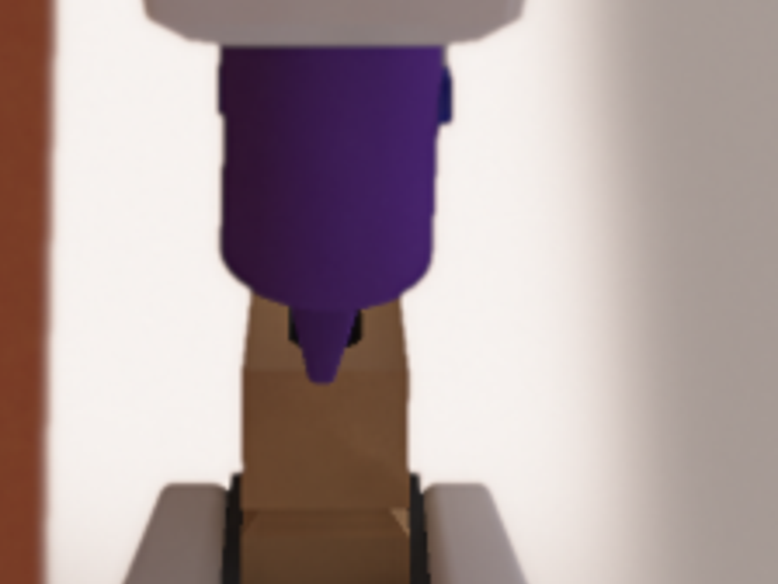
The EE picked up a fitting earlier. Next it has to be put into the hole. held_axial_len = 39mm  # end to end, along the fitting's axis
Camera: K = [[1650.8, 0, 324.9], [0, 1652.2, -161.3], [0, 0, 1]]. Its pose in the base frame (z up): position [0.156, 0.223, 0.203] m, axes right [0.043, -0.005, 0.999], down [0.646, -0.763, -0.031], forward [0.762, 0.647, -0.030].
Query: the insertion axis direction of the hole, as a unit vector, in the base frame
[0.73, -0.68, -0.03]
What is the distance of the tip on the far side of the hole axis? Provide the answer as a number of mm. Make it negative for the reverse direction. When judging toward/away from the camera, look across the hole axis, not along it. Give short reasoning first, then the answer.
Tip at [321, 371], hole at [325, 320]
Gap along the axis ≈ 1.2 mm
Pushed straight in, it lands at [321, 394]
Its miss has a component of 73.9 px towards the camera
Scale that way ≈ 8.38 px/mm
Offset = 73.9 / 8.38 = 8.8 mm
=> -8.8
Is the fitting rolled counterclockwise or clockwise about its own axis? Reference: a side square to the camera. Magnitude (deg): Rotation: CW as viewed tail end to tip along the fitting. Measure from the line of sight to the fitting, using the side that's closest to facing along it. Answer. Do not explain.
Counterclockwise, 1°
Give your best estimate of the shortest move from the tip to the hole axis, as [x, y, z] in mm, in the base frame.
[6.0, 6.5, 0.0]
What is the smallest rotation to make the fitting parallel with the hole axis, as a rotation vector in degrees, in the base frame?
[-1, -1, 0]
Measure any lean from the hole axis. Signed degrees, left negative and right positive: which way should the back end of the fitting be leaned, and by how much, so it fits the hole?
-2°
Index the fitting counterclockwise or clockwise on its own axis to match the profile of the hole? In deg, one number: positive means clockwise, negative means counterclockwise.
0
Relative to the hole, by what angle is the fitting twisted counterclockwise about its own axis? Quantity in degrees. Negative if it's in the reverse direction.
0
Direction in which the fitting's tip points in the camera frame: [-0.04, 0.99, 0.12]
